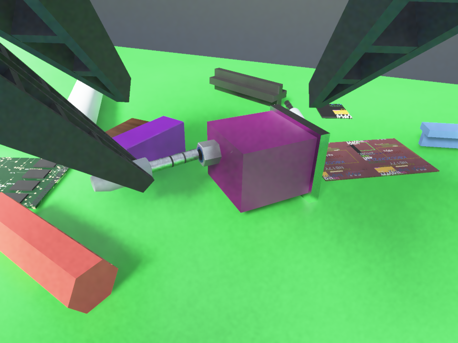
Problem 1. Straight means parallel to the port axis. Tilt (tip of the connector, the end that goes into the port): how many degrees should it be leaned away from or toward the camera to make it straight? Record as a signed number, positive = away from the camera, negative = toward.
-7°
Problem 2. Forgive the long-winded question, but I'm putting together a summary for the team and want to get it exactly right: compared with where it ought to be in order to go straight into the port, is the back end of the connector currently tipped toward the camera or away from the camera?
Toward
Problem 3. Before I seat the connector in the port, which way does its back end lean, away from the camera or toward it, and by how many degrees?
Toward the camera, by 7 degrees.
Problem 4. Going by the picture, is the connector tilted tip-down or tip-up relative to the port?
tip-up
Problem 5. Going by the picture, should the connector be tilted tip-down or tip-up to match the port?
tip-down
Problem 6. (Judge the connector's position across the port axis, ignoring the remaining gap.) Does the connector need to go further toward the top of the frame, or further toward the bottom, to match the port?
Further toward the bottom
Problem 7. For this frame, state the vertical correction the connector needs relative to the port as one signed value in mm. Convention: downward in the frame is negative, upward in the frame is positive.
-1.0 mm
